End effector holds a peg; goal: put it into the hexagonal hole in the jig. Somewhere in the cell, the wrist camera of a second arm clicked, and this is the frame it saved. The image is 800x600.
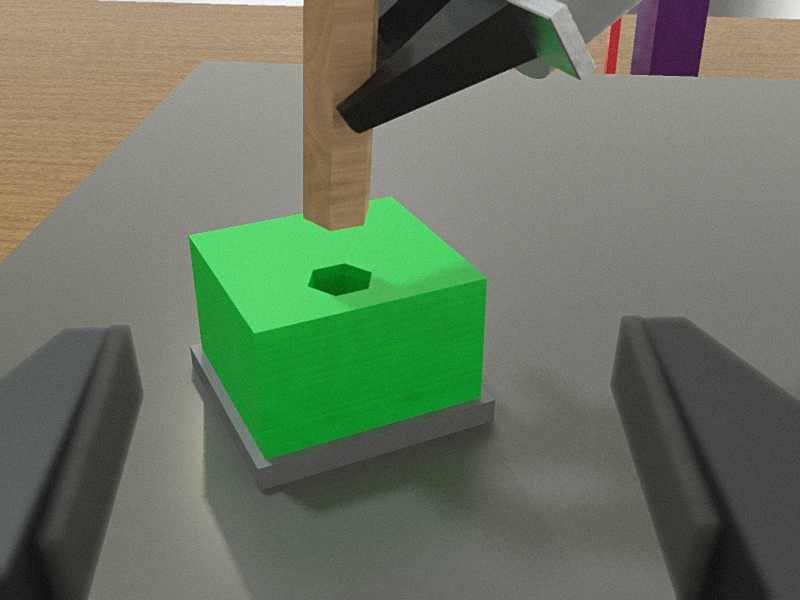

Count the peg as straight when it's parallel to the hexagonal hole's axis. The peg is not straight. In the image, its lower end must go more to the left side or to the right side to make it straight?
right
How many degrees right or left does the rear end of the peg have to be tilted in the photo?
3° left.
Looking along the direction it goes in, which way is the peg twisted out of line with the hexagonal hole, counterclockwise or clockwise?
It's twisted 3° clockwise out of line.
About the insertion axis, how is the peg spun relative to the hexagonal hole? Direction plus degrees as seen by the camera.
CW 3°
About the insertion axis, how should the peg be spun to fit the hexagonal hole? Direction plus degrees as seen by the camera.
CCW 3°
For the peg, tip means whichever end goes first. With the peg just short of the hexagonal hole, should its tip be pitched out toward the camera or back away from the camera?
Out toward the camera
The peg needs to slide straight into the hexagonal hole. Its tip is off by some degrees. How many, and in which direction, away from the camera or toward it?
8 degrees, away from the camera.
